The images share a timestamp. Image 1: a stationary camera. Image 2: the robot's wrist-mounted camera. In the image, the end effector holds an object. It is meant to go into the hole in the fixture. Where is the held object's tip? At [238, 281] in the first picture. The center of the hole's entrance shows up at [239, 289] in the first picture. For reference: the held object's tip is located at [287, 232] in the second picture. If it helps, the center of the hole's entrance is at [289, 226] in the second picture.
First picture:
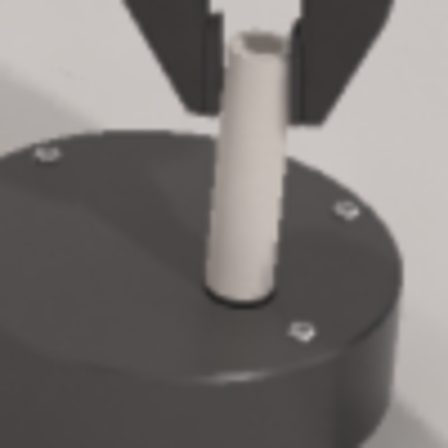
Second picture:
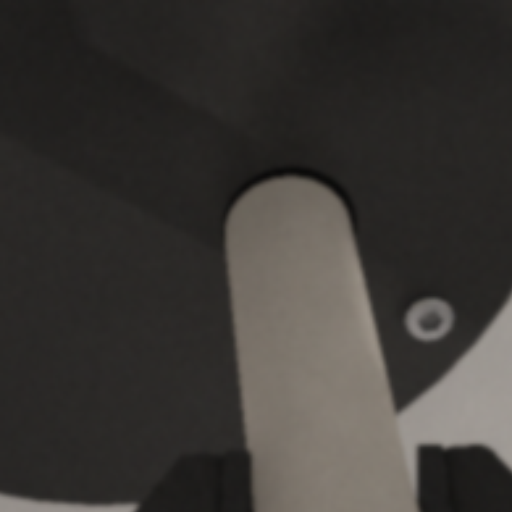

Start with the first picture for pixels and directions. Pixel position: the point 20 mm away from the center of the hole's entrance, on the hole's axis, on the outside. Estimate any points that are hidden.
[247, 198]

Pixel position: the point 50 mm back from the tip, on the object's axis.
[261, 50]

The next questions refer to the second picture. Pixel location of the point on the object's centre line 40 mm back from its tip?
[331, 488]

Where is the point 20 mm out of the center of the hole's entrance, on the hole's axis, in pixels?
[306, 338]

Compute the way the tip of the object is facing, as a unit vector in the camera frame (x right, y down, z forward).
[-0.07, -0.35, 0.93]

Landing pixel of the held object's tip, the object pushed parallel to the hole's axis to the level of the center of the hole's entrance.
[286, 224]

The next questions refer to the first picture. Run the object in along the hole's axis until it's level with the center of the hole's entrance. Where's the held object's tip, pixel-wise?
[238, 288]
